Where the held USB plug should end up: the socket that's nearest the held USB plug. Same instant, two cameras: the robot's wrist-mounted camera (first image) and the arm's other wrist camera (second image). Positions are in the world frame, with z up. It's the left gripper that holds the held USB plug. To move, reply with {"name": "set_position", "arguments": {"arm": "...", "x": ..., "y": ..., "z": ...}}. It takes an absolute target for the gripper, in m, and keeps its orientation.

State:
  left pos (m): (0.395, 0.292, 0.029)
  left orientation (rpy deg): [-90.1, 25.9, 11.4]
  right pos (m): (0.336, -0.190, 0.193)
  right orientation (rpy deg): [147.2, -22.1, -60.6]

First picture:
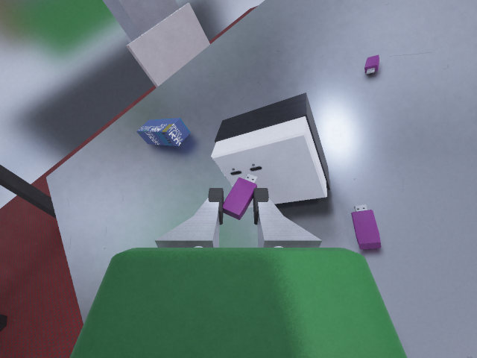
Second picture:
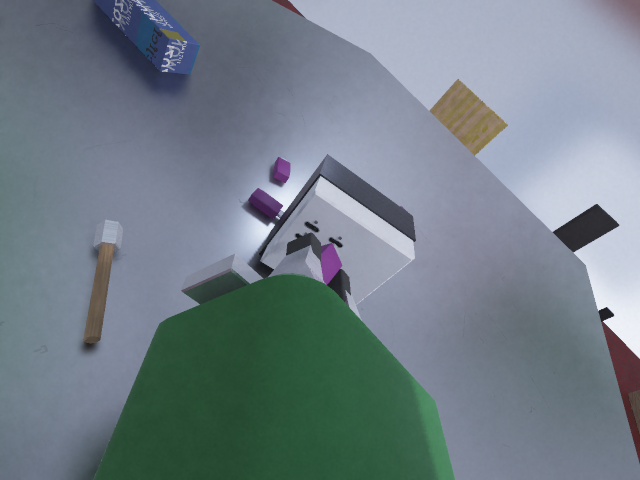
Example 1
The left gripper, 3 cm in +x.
{"name": "set_position", "arguments": {"arm": "left", "x": 0.425, "y": 0.292, "z": 0.029}}
